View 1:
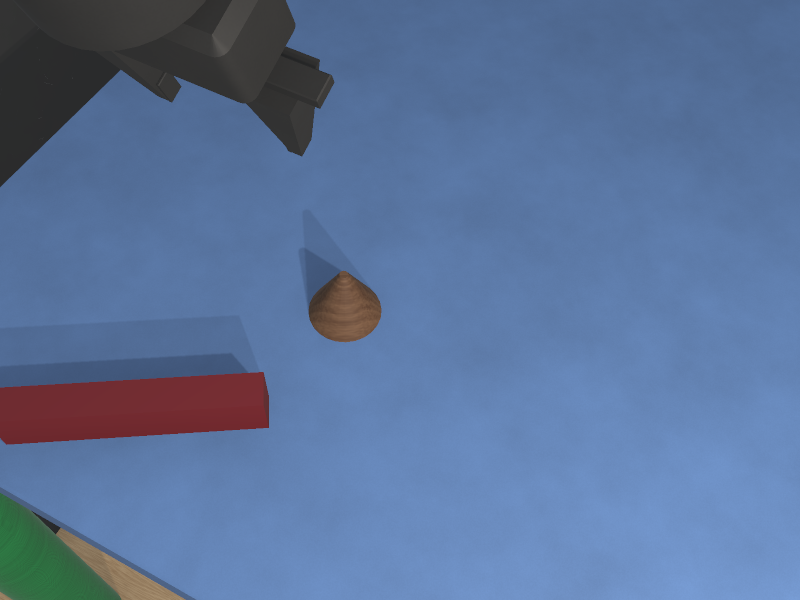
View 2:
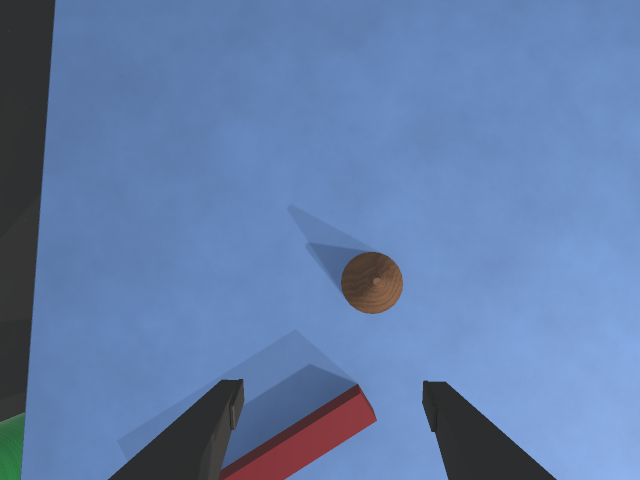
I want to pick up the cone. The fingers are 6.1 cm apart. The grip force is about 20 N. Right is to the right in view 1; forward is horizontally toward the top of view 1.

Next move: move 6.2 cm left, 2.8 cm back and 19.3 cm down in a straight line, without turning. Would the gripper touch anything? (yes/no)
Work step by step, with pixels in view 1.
Path of the gripper's tip: (234, 118) to (170, 371)
Height above the table: 19.6 cm to 0.3 cm
After 17.3 cm, a finger hits the plastic bar at (226, 374).
Answer: yes
